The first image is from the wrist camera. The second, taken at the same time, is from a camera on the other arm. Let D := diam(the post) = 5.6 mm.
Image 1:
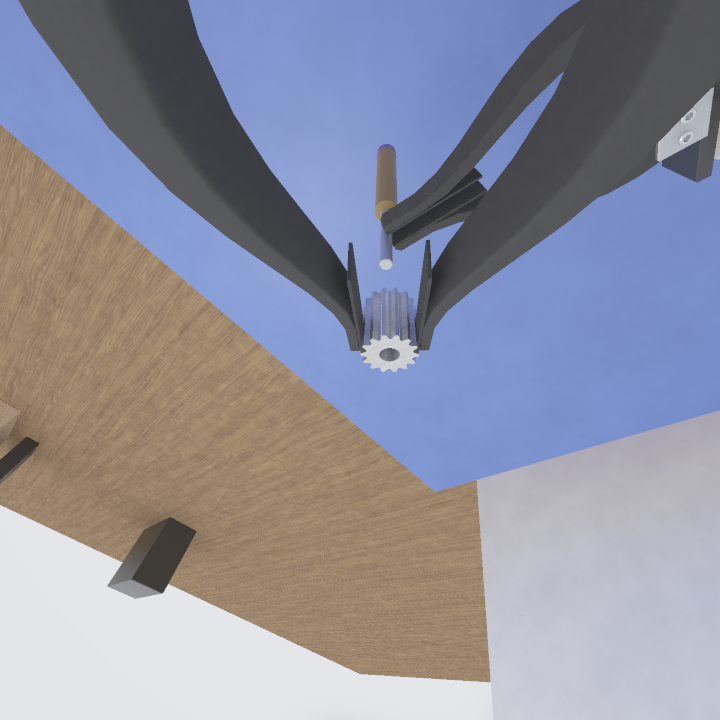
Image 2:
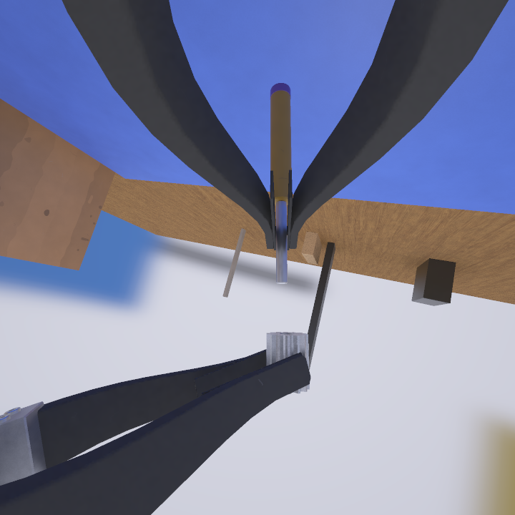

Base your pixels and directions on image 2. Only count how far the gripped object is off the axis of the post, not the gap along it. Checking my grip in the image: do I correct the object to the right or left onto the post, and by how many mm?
Left, 2.2 mm
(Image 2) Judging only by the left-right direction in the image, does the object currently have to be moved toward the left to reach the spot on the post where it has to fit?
Yes
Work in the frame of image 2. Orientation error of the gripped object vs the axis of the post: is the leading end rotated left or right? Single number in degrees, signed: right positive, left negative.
0
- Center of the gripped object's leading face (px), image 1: (389,307)
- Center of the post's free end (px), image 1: (386,265)
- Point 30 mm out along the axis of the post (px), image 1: (386,315)
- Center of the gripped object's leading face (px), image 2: (286,333)
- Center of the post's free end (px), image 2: (281,283)
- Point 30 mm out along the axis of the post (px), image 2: (282,347)
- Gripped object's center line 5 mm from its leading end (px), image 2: (287,344)
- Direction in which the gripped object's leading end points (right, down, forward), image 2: [0.01, -0.98, 0.20]
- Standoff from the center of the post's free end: 23.6 mm
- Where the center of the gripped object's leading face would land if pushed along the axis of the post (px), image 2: (286,283)
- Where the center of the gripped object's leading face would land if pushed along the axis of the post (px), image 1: (389,268)
